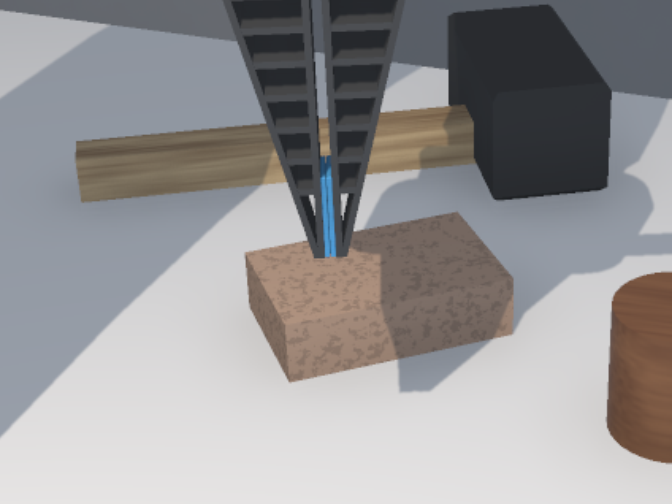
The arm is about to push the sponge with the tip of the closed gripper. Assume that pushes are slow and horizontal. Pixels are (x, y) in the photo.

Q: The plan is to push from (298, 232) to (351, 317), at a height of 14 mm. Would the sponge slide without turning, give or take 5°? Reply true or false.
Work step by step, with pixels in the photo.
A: In the photo, it goes mostly down.
The center of mass is at (377, 293).
The push's line passes left of the center of mass.
Pushing down, left of the center of mass, turns it counterclockwise.
Answer: false
